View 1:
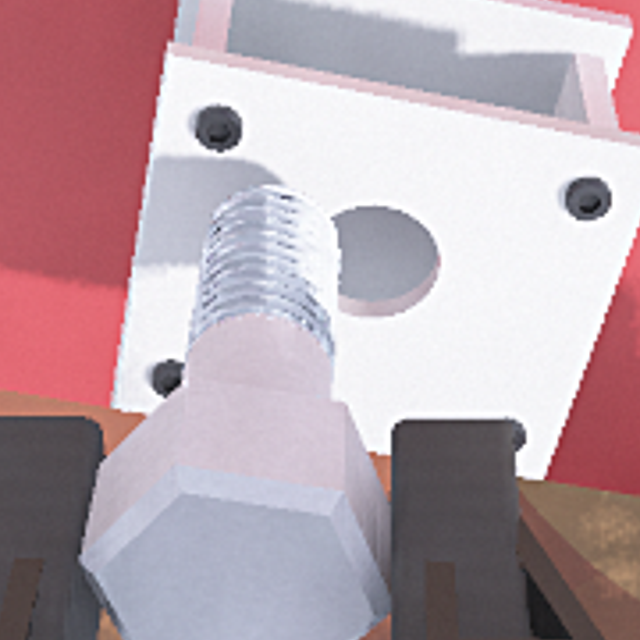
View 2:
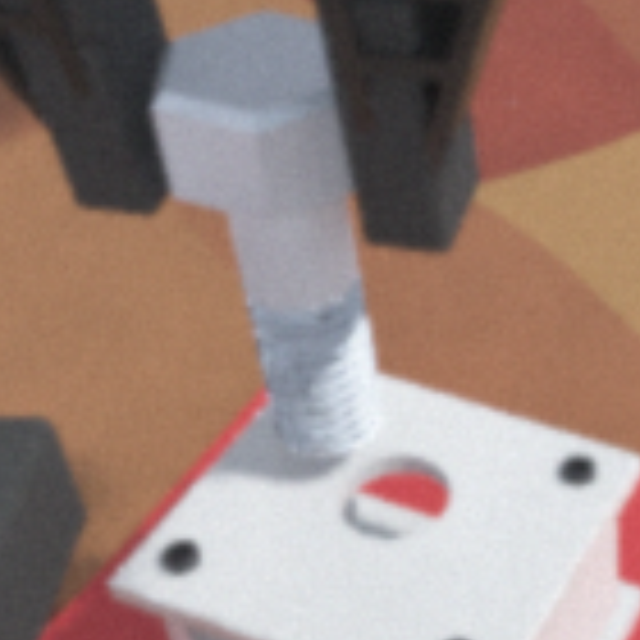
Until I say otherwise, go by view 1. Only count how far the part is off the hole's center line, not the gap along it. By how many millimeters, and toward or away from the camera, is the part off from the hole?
4.9 mm toward the camera.
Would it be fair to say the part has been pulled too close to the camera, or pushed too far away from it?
pulled
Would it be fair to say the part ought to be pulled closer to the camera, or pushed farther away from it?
pushed
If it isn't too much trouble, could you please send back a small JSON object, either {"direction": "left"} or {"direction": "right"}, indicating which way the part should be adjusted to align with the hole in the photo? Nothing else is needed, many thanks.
{"direction": "right"}
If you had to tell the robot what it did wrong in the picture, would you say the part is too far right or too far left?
I'd say it's too far left.
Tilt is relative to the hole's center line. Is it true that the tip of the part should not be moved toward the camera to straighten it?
No
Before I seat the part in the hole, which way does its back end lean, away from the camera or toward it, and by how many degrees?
Toward the camera, by 2.2 degrees.
